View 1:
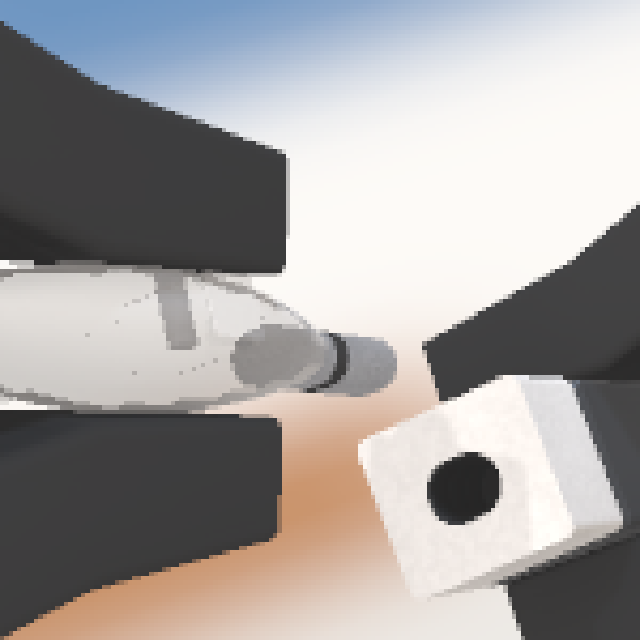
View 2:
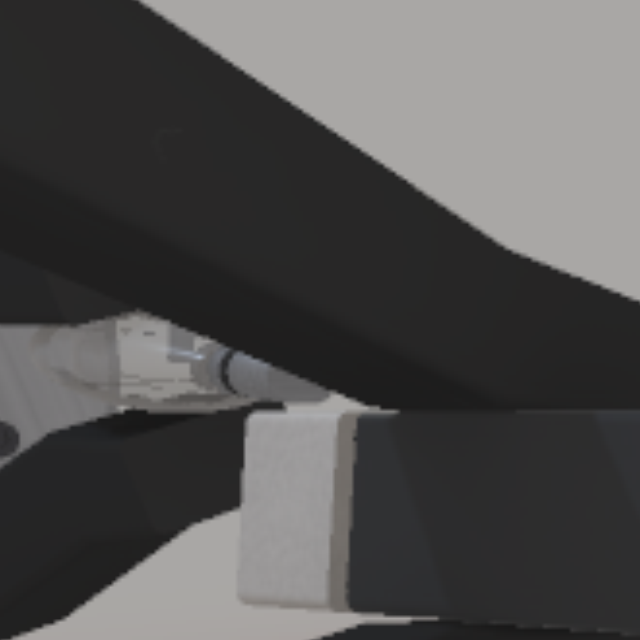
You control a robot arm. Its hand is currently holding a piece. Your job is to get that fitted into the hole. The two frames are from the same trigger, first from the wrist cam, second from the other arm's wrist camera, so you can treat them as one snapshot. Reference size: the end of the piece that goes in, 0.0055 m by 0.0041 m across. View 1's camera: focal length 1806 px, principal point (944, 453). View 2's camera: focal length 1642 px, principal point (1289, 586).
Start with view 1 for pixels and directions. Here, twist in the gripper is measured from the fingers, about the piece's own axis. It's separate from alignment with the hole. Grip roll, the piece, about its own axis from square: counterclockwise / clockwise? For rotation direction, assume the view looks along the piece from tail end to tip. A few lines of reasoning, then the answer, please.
Across its tip, its midline runs from (364, 343) to (375, 392)
Square in the fingers, that would run from (371, 341) to (368, 394)
So it's rolled about 20° counterclockwise
Answer: Counterclockwise

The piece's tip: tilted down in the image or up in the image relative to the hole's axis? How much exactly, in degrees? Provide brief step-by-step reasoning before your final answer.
Tip at (370, 367)
30 mm back along its center line: (55, 332)
If it were straight, that would be at (110, 353)
The difference has a component of 23.2 px up in the image
At about 16.17 px/mm, that's 23.2 / 16.17 = 1.4 mm
Its tail end leans asin(1.4 / 30) = 3° that way, so its tip points down in the image
Answer: Down, 3 degrees

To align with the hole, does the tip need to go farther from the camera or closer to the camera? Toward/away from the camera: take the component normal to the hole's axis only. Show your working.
View 1: tip at (370, 367), hole at (463, 488)
View 2: tip at (302, 378), hole at (342, 515)
Let g be the gap along the axis, d the offset away from view 1's camera, and s the offset downward in view 1
s ≈ -9.6 mm
In view 1 it looks 6.4 mm out along the axis: 0.47 g + 0.88 d + 0.06 s = 6.4
In view 2 it looks 2.9 mm out along the axis: 0.57 g - 0.77 d - 0.28 s = 2.9
Solving: g = 6.4 mm, d = 4.5 mm
Answer: Closer

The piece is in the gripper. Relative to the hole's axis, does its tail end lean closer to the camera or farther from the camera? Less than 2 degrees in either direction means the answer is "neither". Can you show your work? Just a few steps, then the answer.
Tip at (370, 367)
30 mm back along its center line: (55, 332)
If it were straight, that would be at (110, 353)
The difference has a component of 58.2 px farther from the camera
At about 14.04 px/mm, that's 58.2 / 14.04 = 4.1 mm
Its tail end leans asin(4.1 / 30) = 8° that way, so its tip points closer to the camera
Answer: Farther
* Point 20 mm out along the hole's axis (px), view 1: (326, 498)
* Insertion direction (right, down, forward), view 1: [0.22, -0.02, 0.97]
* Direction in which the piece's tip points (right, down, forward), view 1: [0.35, 0.03, 0.93]
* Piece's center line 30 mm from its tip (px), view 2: (121, 354)
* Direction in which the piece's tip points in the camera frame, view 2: [0.84, 0.13, -0.52]
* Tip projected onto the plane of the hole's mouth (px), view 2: (357, 377)
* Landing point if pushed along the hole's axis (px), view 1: (412, 370)
